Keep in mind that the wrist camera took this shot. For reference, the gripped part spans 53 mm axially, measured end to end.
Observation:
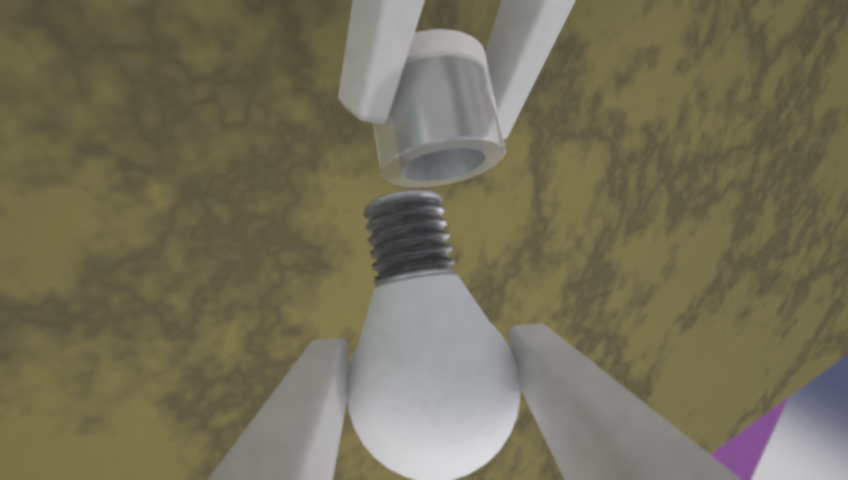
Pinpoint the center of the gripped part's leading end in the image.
(402, 202)
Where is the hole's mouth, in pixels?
(443, 165)
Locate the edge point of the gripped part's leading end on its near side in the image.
(398, 191)
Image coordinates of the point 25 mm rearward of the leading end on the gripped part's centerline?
(422, 323)
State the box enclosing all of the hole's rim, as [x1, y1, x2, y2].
[401, 148, 485, 181]
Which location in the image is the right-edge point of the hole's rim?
(485, 158)
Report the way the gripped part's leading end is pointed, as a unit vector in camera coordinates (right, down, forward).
[-0.17, -0.96, 0.21]
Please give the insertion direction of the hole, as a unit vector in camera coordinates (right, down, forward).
[-0.17, -0.96, 0.21]
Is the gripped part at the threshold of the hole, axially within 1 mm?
no
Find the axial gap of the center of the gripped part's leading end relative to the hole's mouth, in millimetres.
7.2
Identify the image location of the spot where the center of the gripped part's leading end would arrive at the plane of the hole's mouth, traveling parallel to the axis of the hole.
(397, 169)
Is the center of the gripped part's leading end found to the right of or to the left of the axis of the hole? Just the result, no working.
left
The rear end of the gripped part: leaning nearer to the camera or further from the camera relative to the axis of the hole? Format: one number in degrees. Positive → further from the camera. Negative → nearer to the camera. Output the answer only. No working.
0
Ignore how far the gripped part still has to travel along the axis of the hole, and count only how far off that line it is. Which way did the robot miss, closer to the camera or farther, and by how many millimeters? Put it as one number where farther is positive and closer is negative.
-2.7 mm
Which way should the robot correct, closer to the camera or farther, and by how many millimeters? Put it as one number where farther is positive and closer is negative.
+2.7 mm
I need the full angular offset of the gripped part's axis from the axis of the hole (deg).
0
